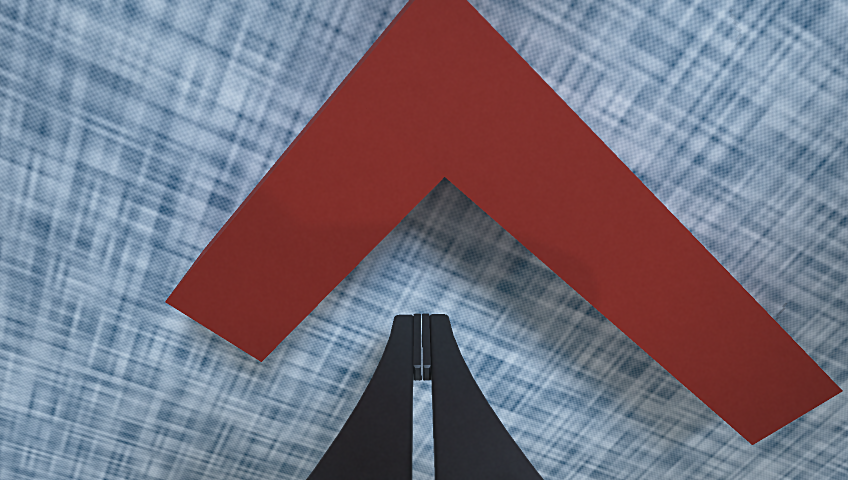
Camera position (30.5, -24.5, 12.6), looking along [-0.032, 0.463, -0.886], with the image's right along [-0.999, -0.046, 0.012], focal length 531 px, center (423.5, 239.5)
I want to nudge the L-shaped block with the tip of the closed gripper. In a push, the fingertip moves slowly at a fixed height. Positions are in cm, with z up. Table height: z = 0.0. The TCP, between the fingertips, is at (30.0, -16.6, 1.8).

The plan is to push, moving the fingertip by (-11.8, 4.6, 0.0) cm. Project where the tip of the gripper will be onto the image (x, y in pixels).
(810, 458)

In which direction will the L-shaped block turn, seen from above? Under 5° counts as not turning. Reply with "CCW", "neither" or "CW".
neither

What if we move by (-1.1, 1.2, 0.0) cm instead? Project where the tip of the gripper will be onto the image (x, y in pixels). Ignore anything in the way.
(459, 357)

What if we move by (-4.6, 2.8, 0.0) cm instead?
(583, 407)
